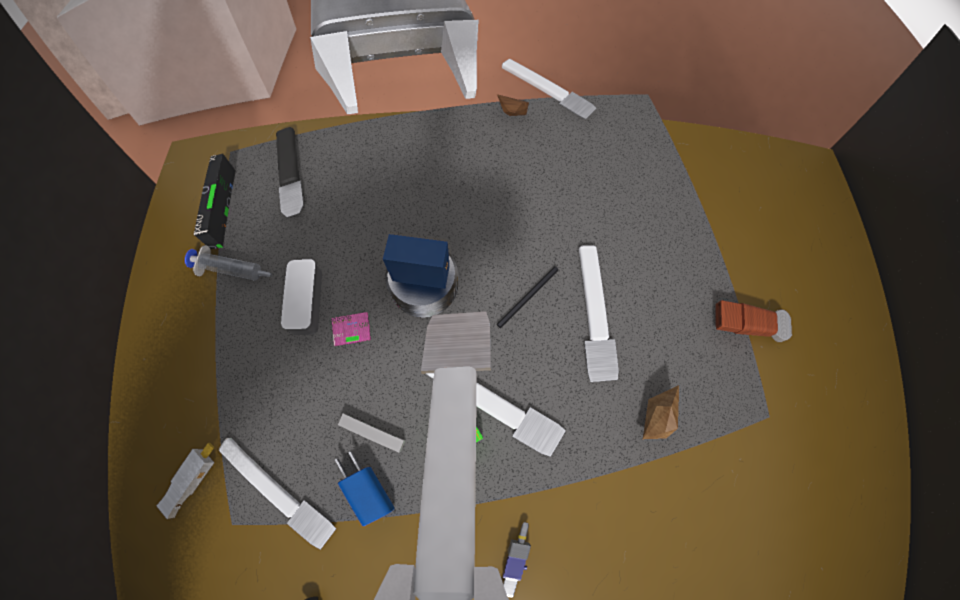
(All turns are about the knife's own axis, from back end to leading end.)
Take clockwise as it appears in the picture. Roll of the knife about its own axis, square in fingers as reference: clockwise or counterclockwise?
Counterclockwise
